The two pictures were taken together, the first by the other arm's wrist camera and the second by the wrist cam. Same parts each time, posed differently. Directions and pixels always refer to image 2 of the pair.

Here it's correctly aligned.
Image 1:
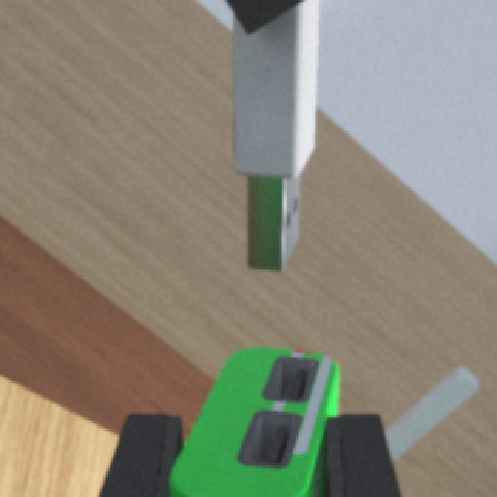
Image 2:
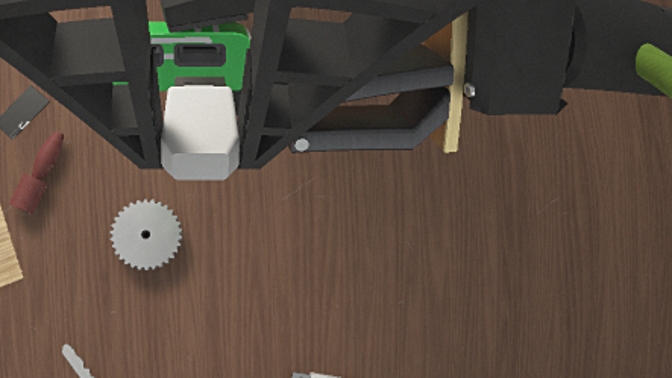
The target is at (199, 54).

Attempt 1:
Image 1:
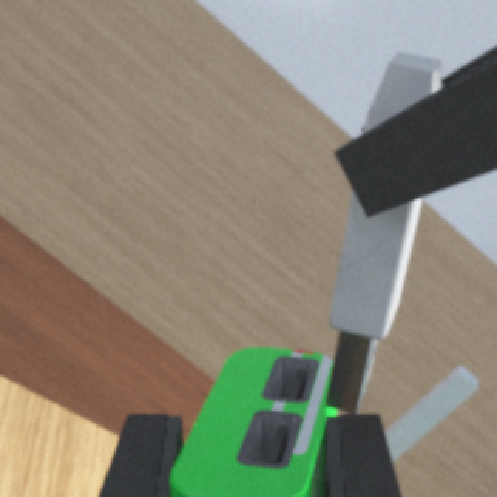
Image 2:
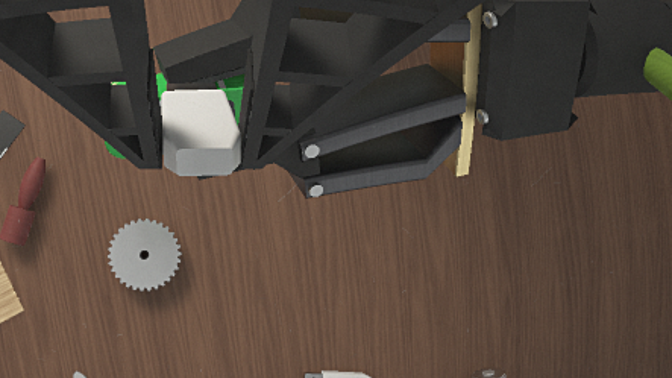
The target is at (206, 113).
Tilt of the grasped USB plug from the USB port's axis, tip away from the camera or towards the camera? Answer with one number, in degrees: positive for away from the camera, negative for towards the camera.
7

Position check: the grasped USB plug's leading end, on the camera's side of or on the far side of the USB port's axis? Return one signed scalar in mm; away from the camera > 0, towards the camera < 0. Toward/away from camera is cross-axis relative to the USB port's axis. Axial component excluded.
-10.7

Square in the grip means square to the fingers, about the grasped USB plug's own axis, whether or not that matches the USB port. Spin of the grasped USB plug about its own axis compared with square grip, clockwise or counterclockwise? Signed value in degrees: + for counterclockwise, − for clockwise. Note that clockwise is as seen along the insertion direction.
0

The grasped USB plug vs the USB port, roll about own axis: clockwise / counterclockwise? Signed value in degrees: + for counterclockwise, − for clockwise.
-4
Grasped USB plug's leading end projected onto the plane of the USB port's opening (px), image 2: (188, 81)
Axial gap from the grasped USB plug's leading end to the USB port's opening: 6.5 mm

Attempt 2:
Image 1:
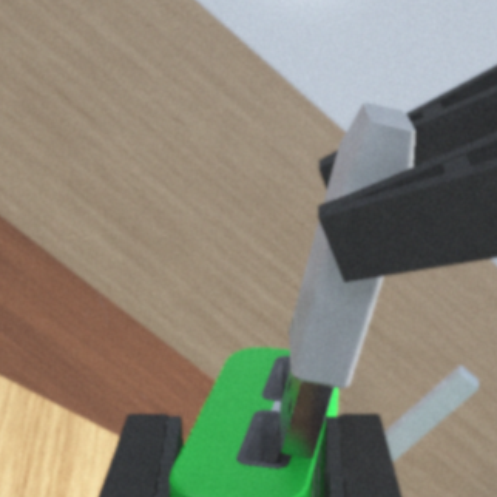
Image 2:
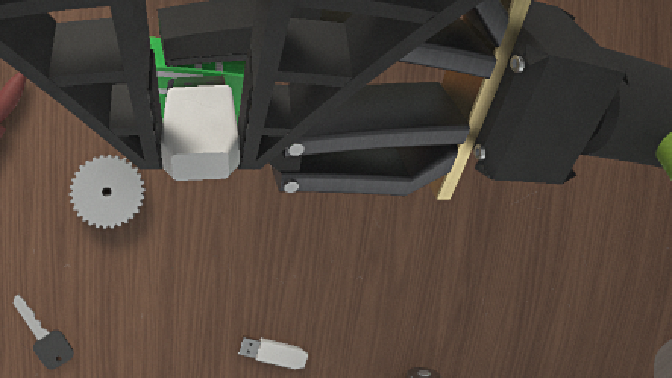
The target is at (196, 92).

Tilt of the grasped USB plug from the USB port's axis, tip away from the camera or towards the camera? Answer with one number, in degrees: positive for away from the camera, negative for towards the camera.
12

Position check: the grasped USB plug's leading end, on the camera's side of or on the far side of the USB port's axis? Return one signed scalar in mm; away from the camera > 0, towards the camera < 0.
-3.5

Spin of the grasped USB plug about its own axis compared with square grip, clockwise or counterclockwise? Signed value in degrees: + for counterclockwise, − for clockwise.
3

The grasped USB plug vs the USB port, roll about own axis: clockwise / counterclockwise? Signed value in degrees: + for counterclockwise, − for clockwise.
11
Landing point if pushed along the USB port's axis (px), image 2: (199, 81)
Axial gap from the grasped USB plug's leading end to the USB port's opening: 1.4 mm
